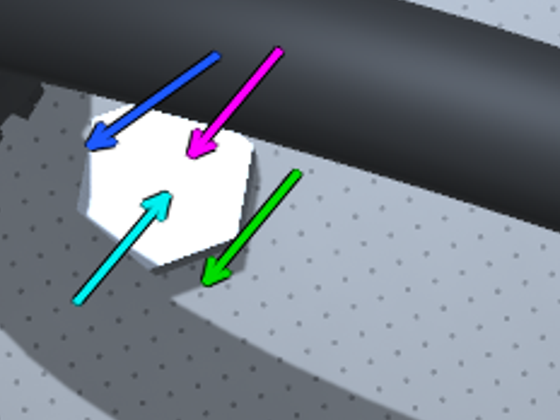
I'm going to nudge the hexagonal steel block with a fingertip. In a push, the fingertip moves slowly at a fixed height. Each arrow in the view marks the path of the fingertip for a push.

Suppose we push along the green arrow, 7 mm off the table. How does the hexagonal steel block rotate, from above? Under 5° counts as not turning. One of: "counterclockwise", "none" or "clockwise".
clockwise
